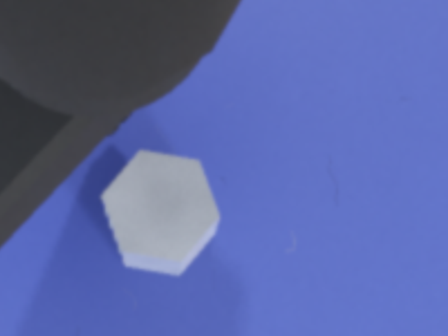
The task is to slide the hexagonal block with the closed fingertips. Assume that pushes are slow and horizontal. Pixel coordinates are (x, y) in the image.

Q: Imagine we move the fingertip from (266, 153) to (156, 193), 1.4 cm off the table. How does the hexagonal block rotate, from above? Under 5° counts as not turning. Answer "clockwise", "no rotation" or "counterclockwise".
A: counterclockwise
